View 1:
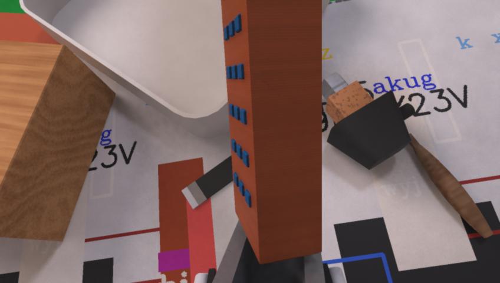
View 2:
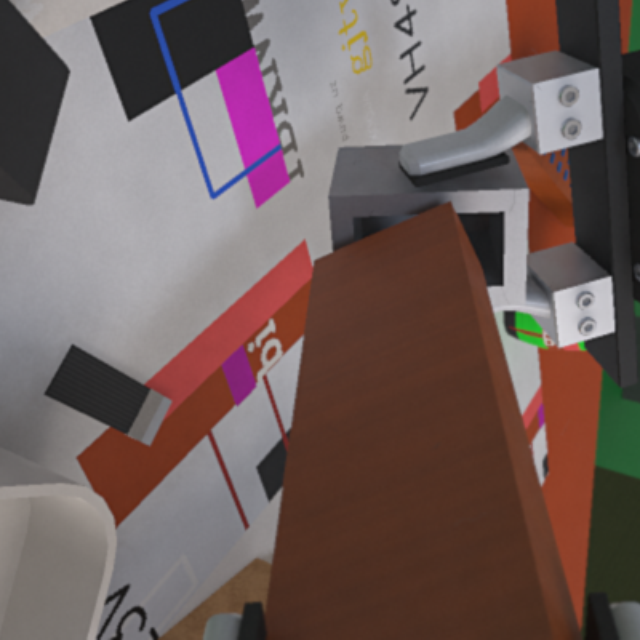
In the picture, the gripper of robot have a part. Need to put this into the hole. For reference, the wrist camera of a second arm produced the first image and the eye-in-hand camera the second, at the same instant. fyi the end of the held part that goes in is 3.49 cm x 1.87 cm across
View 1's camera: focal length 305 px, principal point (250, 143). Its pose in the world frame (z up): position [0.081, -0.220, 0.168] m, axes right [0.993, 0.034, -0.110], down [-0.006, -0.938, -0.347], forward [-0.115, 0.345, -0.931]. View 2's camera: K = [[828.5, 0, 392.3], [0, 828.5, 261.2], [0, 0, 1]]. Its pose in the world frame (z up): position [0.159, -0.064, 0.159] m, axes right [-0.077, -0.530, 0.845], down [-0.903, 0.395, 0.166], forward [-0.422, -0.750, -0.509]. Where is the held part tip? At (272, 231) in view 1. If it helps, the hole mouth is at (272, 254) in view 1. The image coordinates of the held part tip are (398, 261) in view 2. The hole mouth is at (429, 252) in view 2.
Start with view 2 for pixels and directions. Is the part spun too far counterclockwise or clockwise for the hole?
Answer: Counterclockwise

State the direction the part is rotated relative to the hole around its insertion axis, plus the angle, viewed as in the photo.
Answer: counterclockwise, 23°

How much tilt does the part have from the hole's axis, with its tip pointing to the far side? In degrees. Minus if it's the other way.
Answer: -1

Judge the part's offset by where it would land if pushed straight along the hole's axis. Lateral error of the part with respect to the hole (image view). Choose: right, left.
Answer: Left

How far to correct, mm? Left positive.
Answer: -7.6 mm

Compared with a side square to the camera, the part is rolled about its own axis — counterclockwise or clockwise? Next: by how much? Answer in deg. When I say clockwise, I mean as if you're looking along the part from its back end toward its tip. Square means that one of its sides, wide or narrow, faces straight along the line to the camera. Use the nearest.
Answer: 21° counterclockwise

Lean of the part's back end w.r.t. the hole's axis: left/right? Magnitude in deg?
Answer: 1° right
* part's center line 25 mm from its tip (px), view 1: (269, 160)
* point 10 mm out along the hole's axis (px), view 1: (271, 224)
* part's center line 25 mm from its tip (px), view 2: (401, 314)
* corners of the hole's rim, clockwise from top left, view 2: (352, 217), (505, 211), (503, 286), (357, 291)
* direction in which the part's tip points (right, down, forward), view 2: [-0.02, -0.44, 0.90]
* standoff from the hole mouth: 0.0038 m
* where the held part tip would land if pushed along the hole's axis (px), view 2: (398, 255)
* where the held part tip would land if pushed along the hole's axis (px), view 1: (272, 241)
